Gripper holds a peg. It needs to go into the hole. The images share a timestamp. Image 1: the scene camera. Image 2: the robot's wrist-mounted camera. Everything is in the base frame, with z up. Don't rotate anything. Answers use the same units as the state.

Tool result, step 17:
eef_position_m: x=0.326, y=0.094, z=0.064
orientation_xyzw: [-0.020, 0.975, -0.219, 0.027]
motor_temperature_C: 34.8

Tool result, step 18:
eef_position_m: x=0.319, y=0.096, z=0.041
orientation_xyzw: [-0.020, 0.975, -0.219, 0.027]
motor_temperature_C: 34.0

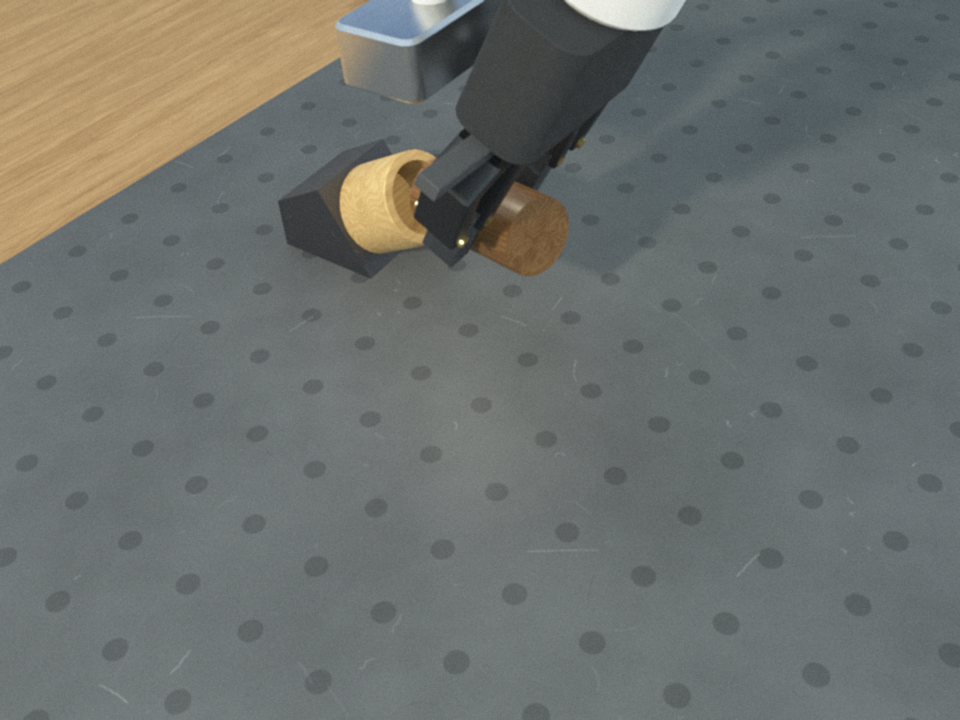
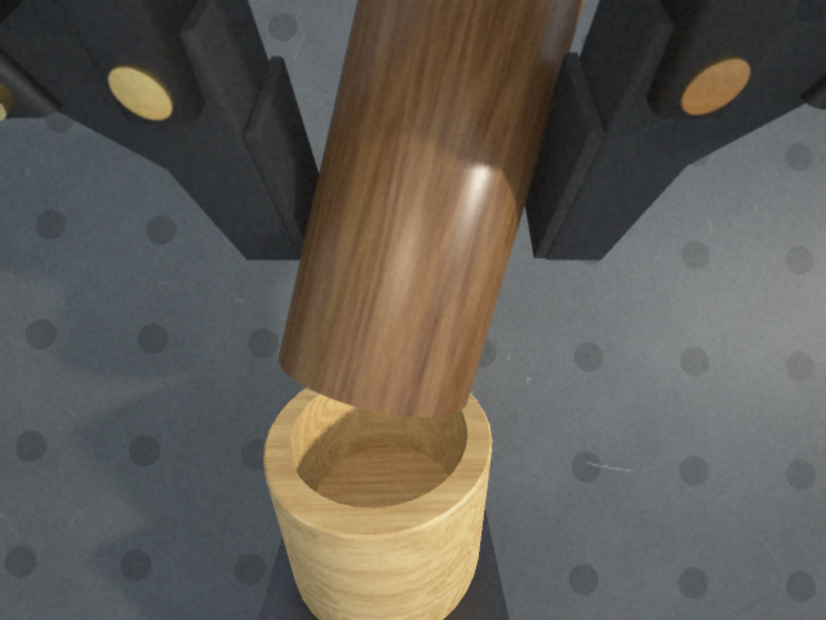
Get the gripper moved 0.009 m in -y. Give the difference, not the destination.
x=0.000, y=-0.009, z=0.000
